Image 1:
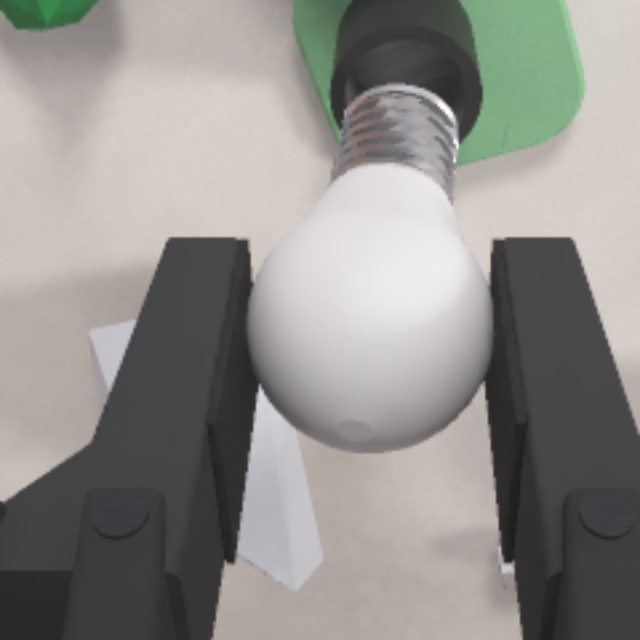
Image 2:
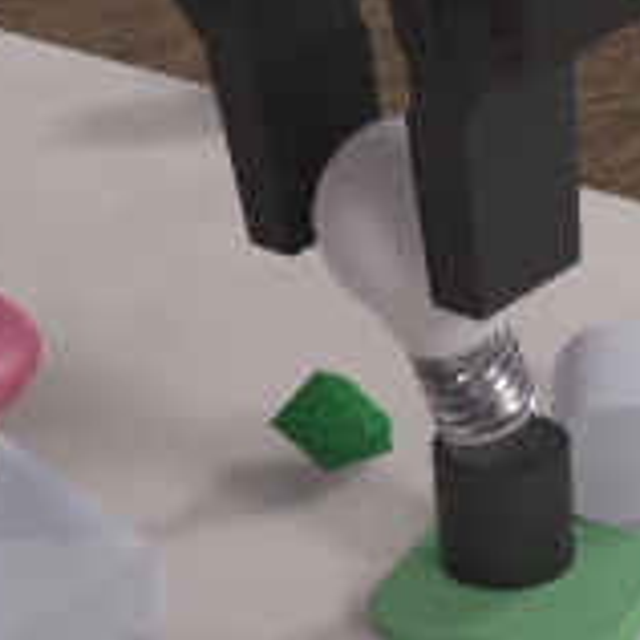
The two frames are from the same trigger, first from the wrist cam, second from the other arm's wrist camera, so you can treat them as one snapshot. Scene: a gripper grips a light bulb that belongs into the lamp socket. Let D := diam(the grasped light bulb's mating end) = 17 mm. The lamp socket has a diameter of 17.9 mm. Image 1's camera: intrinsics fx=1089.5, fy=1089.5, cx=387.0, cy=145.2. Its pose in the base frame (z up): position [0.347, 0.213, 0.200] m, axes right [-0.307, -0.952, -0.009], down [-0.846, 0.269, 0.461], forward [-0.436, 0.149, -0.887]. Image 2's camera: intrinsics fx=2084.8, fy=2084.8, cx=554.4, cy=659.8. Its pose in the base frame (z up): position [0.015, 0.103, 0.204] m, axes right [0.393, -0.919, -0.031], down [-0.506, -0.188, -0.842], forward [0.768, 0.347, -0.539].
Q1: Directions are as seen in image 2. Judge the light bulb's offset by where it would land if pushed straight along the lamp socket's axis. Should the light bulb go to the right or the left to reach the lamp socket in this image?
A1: The right

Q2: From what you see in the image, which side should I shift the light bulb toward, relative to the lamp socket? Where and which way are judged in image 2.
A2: The right

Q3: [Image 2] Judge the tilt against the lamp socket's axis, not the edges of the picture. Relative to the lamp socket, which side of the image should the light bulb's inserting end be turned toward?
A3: Left

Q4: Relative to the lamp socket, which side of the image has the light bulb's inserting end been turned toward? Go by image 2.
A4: Right

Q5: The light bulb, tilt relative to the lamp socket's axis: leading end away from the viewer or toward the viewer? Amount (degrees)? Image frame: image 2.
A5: Away, 7 degrees

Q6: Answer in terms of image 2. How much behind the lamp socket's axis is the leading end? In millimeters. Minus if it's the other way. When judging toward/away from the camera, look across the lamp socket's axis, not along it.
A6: -1.0
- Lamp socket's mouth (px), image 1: [406, 97]
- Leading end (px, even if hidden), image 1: [401, 126]
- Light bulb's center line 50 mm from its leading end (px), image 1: [354, 429]
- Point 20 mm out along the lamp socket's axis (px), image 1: [407, 162]
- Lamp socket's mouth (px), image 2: [501, 442]
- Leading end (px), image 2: [487, 414]
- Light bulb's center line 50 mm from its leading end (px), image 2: [382, 131]
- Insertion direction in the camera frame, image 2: [0.03, 0.84, 0.54]
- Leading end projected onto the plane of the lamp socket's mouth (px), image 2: [489, 445]
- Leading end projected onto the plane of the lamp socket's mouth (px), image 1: [400, 109]

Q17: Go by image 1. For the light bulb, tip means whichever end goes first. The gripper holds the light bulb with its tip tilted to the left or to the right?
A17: The tip is tilted to the right.
